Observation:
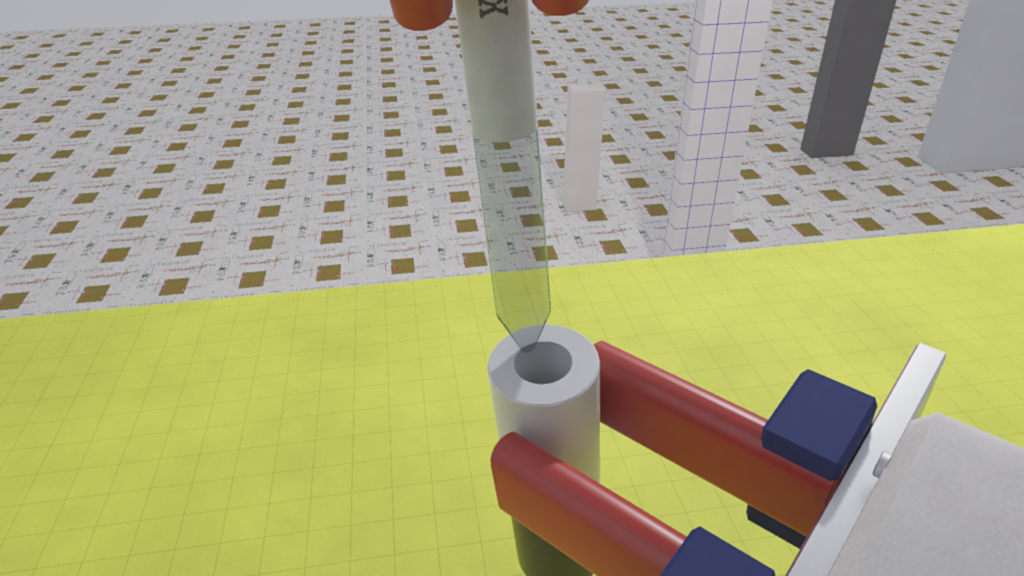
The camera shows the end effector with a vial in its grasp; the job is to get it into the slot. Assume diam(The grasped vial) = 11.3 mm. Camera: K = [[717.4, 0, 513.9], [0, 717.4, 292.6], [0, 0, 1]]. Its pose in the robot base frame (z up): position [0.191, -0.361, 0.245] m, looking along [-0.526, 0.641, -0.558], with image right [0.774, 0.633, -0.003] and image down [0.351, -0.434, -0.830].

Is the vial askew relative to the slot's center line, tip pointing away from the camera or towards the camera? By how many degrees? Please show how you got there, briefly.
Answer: Tip at [527, 348]
50 mm back along its center line: [504, 126]
If it were straight, that would be at [505, 138]
The difference has a component of 13.8 px away from the camera
At about 2.88 px/mm, that's 13.8 / 2.88 = 4.8 mm
Its tail end leans asin(4.8 / 50) = 6° that way, so its tip points towards the camera
Final answer: Towards, 6°
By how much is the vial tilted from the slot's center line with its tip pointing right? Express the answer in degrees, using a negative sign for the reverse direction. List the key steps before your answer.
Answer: Tip at [527, 348]
50 mm back along its center line: [504, 126]
If it were straight, that would be at [505, 138]
The difference has a component of 0.4 px left
At about 5.91 px/mm, that's 0.4 / 5.91 = 0.1 mm
Its tail end leans asin(0.1 / 50) = 0° that way
Final answer: 0
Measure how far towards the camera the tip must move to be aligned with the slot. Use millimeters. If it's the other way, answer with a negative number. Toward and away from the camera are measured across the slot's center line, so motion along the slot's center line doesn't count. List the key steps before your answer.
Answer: Tip at [527, 348], slot at [543, 362]
Gap along the axis ≈ 0.3 mm
Pushed straight in, it lands at [527, 349]
Its miss has a component of 14.1 px away from the camera
Scale that way ≈ 3.44 px/mm
Offset = 14.1 / 3.44 = 4.1 mm
Final answer: 4.1
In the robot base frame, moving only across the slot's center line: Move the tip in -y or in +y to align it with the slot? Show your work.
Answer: Move right ≈ 3.0 mm, along [0.75, 0.66, 0.09]
Move away from the camera ≈ -4.1 mm, along [-0.66, 0.74, 0.12]
y: 3.0 × 0.66 + -4.1 × 0.74 = -1.1 mm
Final answer: -y
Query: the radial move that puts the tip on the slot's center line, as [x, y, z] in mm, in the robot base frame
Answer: [5.0, -1.1, -0.2]
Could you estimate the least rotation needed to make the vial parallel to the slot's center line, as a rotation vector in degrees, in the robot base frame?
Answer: [4, 4, 0]
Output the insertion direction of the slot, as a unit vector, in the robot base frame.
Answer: [-0.02, 0.15, -0.99]
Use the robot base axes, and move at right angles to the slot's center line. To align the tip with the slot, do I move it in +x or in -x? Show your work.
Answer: Move right ≈ 3.0 mm, along [0.75, 0.66, 0.09]
Move away from the camera ≈ -4.1 mm, along [-0.66, 0.74, 0.12]
x: 3.0 × 0.75 + -4.1 × -0.66 = 5.0 mm
Final answer: +x
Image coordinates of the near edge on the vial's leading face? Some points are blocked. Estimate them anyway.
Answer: [527, 352]
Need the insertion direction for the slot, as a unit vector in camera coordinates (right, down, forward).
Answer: [0.08, 0.75, 0.66]
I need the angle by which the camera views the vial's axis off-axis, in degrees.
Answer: 50°
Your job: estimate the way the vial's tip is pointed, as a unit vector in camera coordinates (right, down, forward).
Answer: [0.09, 0.81, 0.58]
